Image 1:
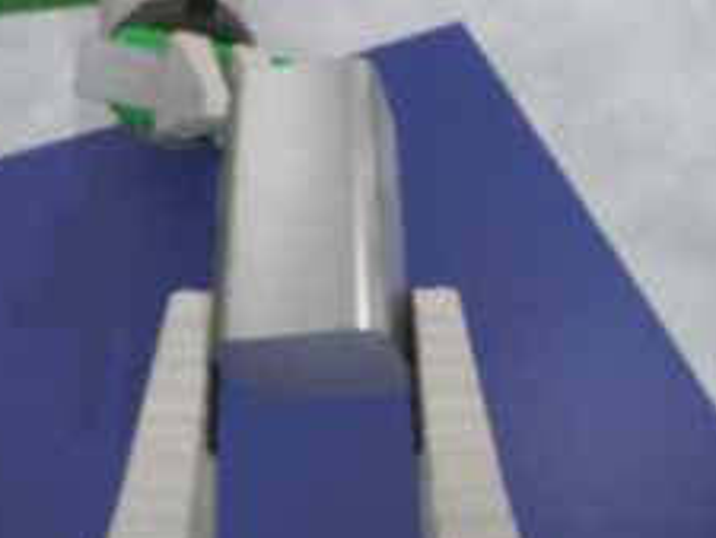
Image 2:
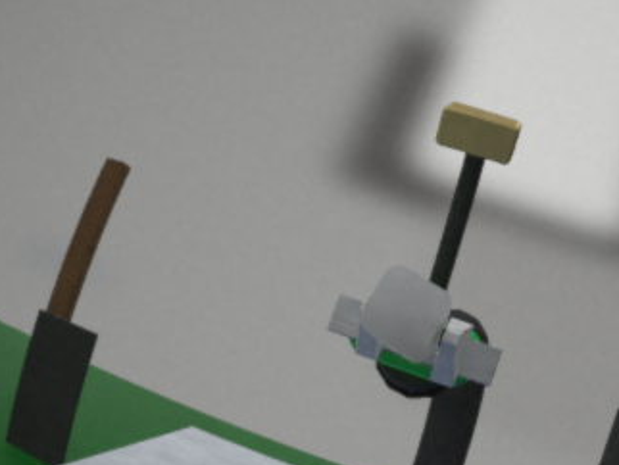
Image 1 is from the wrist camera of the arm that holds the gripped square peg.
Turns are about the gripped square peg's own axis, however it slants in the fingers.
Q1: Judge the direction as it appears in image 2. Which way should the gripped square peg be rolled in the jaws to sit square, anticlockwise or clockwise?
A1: Anticlockwise
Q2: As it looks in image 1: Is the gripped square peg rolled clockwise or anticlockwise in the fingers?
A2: Anticlockwise
